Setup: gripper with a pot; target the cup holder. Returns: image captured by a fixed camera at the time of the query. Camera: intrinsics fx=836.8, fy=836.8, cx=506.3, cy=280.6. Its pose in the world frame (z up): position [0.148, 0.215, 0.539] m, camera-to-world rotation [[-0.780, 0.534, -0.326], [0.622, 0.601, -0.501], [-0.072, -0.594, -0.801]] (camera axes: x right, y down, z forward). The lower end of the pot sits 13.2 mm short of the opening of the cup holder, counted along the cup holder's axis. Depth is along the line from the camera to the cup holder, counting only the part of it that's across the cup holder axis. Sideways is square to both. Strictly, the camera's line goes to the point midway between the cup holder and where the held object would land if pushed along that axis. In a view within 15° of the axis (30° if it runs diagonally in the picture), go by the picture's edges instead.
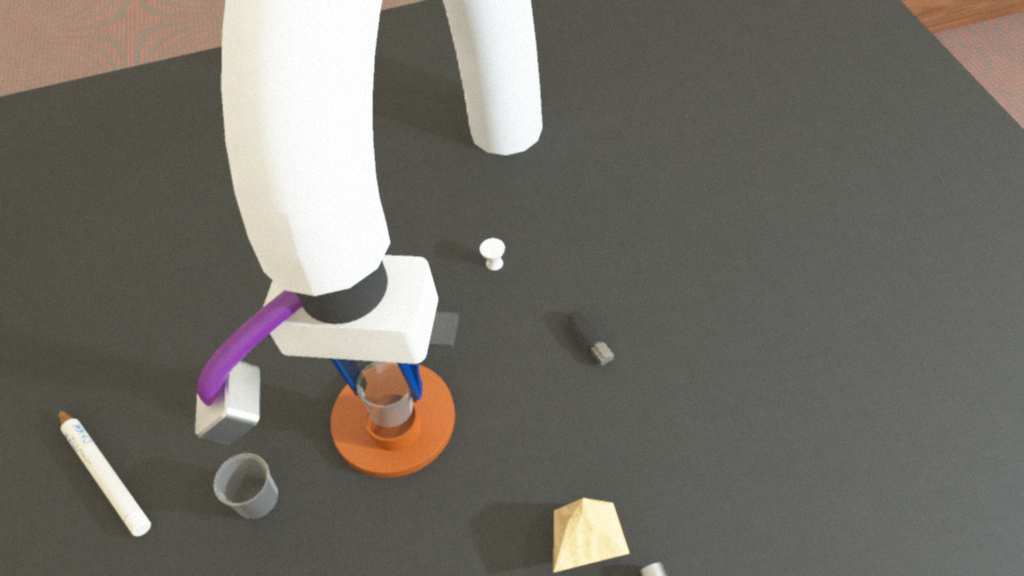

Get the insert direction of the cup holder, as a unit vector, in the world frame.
[0.00, 0.00, -1.00]
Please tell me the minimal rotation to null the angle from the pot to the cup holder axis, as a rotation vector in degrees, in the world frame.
[1, 4, 0]
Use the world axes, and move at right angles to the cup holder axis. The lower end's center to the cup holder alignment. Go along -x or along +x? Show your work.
Move right ≈ -1.8 mm, along [-0.96, 0.26, 0.00]
Move to the far side ≈ 1.1 mm, along [-0.26, -0.96, 0.00]
x: -1.8 × -0.96 + 1.1 × -0.26 = 1.4 mm
So: +x
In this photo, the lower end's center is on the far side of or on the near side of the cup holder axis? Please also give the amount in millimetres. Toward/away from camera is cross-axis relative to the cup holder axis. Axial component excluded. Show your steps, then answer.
Lower end at (390, 407), cup holder at (391, 416)
Gap along the axis ≈ 13.2 mm
Pushed straight in, it lands at (393, 416)
Its miss has a component of 1.3 px to the near side
Scale that way ≈ 1.17 px/mm
Offset = 1.3 / 1.17 = 1.1 mm
So: 1.1 mm to the near side
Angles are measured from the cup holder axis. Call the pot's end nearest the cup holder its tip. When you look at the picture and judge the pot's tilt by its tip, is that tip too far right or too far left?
The tip is too far left.
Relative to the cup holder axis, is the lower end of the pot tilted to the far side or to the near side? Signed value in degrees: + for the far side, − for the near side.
0
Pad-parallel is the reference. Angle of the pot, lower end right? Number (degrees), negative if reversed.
-5
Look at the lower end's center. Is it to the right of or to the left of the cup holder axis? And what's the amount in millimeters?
1.8 mm right
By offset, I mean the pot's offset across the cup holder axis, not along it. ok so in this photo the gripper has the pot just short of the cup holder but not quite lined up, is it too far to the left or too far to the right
too far to the right
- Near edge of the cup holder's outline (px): (398, 436)
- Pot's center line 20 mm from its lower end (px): (387, 393)
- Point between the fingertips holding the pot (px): (390, 392)
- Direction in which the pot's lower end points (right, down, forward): [0.01, 0.62, 0.78]
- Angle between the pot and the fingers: 6°
